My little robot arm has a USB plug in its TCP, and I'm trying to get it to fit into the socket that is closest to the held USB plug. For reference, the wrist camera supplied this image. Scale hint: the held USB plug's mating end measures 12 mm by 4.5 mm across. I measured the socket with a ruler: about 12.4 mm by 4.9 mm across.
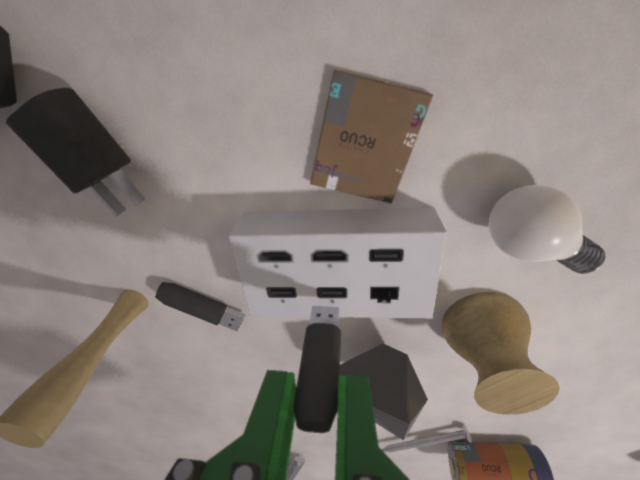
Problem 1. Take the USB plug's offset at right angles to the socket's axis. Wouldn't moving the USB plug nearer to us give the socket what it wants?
Yes

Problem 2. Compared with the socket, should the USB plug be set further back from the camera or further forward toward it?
Further forward

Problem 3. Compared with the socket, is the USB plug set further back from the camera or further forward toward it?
Further back

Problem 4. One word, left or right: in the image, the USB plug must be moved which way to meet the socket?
right

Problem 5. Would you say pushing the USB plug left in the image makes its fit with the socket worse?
Yes

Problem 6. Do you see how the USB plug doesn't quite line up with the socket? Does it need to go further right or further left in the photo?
It needs to go further right.
